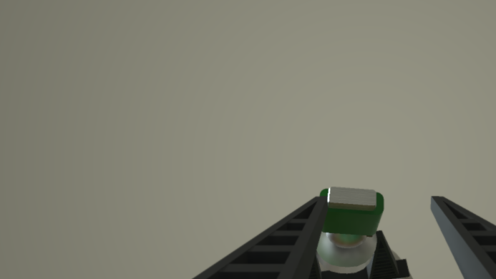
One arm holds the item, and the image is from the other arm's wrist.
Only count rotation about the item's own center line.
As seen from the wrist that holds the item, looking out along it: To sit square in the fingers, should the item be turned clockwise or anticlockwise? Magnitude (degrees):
Clockwise, 11°
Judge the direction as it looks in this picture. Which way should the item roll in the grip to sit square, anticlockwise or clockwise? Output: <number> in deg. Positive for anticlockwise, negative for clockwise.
11
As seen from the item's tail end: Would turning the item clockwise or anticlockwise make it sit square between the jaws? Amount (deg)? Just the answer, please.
Clockwise, 11°
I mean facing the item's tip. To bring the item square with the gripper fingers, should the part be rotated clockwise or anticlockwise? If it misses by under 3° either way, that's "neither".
Anticlockwise
